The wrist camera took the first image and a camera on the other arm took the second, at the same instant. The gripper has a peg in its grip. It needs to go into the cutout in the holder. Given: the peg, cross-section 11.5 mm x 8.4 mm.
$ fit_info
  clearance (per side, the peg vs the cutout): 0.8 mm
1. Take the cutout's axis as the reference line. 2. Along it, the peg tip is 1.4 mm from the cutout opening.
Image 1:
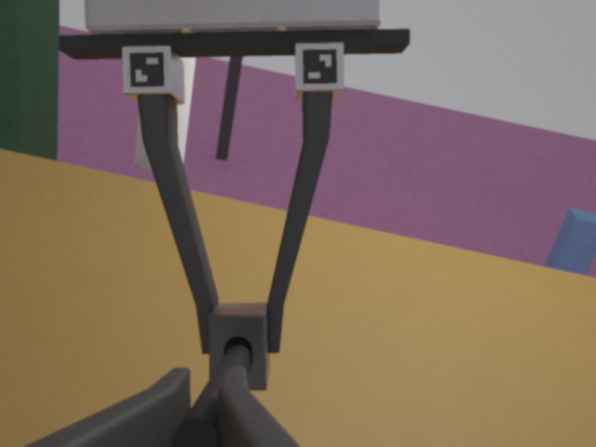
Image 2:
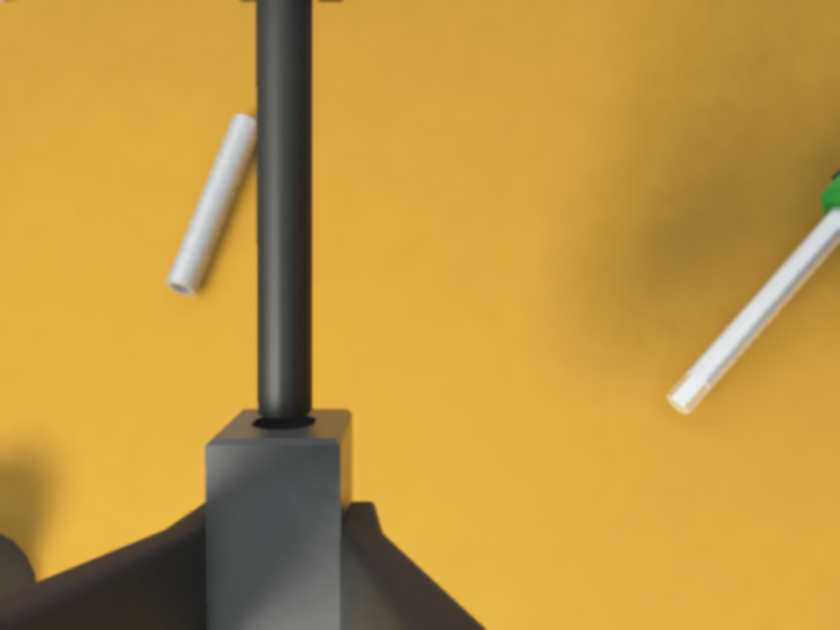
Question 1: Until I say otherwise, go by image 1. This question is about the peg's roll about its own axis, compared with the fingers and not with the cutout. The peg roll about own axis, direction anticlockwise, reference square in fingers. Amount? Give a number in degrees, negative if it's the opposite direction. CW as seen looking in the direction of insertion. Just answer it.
0

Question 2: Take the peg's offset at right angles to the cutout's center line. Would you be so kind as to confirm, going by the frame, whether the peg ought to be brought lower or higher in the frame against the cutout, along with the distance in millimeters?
Higher, 2.0 mm

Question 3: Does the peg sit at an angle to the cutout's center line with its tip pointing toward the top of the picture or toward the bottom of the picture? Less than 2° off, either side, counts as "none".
none

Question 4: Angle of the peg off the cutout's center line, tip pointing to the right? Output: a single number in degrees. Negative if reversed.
+1

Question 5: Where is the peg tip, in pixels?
[238, 361]

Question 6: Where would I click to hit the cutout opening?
[238, 355]

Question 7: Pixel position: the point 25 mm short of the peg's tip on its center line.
[230, 378]

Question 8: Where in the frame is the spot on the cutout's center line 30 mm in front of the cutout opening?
[229, 376]

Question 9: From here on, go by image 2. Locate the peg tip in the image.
[285, 410]

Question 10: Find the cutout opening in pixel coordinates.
[284, 421]

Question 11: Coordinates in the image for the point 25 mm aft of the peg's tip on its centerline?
[284, 257]

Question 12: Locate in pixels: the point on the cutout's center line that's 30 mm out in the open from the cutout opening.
[282, 235]

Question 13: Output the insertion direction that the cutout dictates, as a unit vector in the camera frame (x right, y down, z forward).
[0.00, 1.00, 0.06]

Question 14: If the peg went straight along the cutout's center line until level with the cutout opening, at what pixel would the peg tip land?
[285, 419]

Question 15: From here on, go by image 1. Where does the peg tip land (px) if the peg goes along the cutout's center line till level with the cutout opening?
[238, 360]

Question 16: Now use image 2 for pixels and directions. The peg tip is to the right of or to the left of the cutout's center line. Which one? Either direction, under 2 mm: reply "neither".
neither
